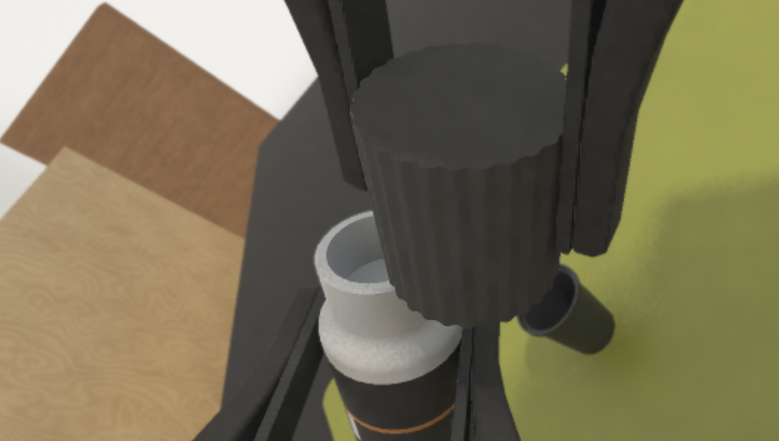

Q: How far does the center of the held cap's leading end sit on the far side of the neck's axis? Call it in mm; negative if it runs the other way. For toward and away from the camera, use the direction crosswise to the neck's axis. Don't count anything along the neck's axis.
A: -9.9
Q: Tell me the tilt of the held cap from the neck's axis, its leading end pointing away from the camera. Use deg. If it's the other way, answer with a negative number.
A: 6
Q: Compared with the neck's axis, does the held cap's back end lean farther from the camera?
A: No
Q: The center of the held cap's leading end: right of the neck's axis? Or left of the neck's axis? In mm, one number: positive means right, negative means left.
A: 14.5
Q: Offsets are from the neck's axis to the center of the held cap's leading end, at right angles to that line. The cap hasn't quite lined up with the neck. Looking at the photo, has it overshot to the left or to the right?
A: It has overshot to the right.
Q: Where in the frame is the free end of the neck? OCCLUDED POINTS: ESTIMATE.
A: (378, 246)
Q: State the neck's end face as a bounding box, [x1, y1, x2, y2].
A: [317, 209, 438, 289]
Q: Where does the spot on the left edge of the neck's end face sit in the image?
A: (316, 255)
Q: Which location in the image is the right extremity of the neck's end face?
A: (437, 237)
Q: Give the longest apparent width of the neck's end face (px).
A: 123
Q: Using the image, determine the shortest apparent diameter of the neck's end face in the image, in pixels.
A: 78
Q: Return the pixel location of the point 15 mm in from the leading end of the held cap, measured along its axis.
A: (469, 181)
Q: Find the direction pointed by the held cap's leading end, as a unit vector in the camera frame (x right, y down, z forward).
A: [-0.02, 0.70, 0.71]
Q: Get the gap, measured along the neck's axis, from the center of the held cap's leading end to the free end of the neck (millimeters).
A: 4.1
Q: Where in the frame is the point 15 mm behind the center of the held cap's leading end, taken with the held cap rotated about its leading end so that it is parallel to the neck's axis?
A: (468, 174)
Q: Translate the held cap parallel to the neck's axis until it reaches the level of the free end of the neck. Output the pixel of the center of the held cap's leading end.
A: (475, 274)
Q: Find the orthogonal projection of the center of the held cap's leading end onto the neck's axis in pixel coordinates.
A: (374, 227)
